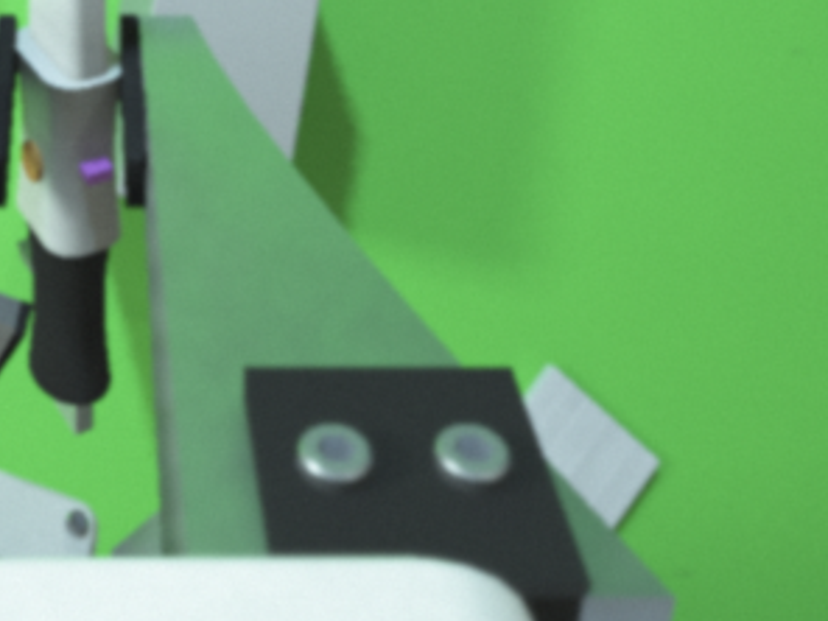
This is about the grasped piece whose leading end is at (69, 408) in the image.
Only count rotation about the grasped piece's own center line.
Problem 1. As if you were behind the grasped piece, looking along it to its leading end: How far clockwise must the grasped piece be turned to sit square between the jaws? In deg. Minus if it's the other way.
26
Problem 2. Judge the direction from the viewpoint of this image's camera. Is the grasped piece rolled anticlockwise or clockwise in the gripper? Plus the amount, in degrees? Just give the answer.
26° anticlockwise
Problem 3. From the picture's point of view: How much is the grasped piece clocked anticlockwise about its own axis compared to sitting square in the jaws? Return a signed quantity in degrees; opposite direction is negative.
26
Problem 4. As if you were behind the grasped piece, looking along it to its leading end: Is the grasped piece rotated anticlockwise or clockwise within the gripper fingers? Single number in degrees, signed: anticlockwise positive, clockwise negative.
26
